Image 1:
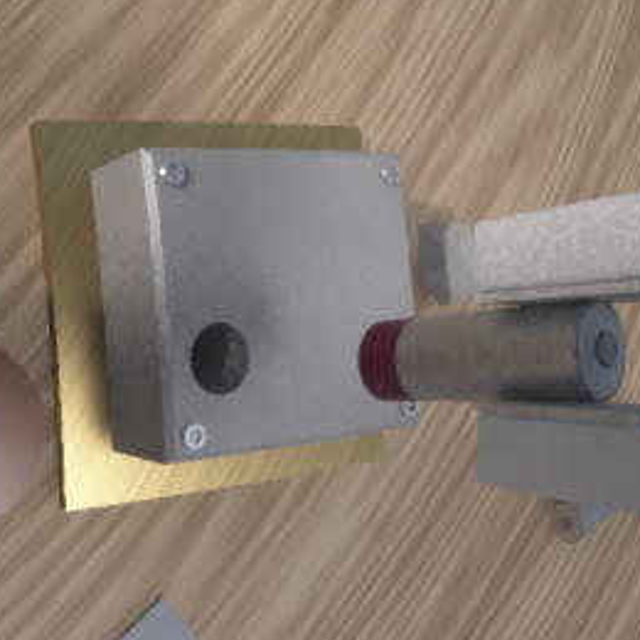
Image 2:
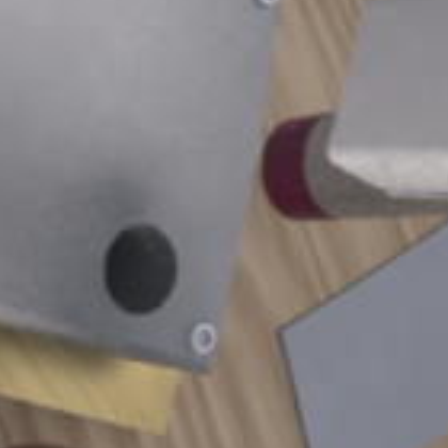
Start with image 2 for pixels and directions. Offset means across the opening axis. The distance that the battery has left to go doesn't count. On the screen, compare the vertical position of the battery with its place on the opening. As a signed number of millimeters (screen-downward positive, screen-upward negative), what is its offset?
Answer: -14.4 mm
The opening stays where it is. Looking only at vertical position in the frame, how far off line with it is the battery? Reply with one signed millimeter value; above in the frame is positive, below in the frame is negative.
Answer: +14.4 mm
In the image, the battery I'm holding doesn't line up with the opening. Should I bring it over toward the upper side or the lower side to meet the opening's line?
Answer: lower
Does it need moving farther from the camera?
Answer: No.
